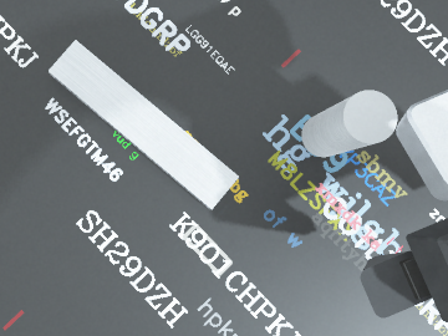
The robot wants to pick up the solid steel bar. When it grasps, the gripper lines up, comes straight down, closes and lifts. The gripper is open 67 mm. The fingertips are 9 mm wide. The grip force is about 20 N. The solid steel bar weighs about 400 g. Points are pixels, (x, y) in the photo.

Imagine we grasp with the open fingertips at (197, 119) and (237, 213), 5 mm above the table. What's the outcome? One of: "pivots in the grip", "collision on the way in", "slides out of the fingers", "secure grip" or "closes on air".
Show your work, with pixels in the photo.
Way in: clear.
The fingers overlap it by 9 mm from their tips.
They meet a corner or a slope.
That's too steep for friction to hold.
Answer: slides out of the fingers
